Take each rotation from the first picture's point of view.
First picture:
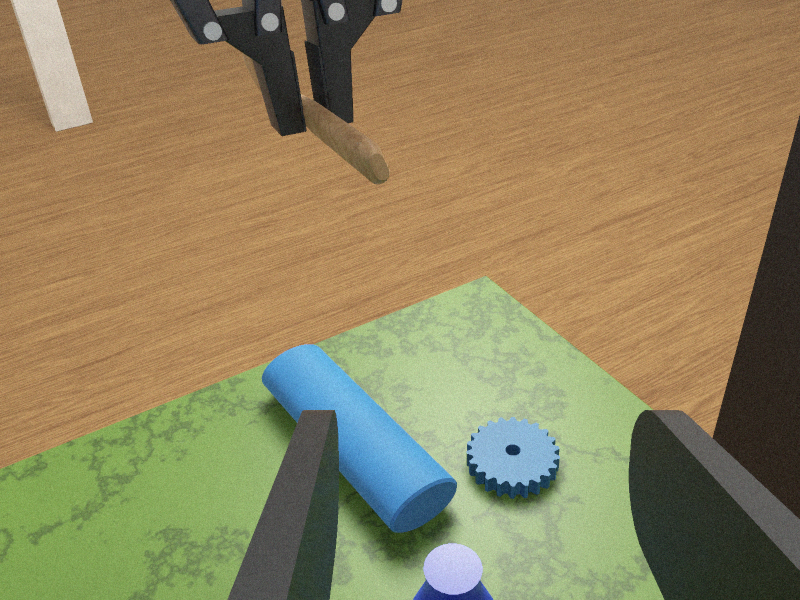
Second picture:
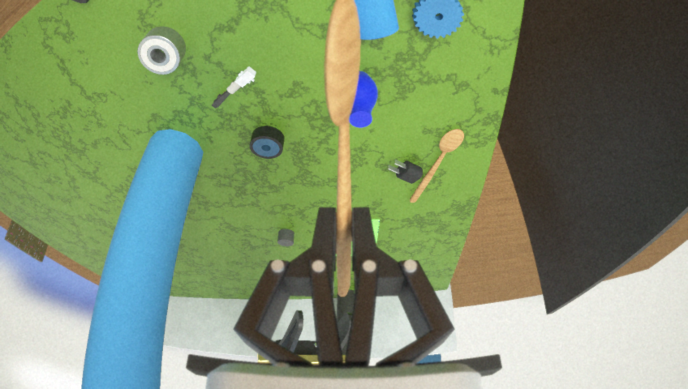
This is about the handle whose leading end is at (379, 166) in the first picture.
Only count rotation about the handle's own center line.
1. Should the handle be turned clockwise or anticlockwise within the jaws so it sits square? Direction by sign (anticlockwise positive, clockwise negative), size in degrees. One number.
-18.5
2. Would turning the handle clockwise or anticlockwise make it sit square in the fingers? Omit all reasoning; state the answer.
clockwise
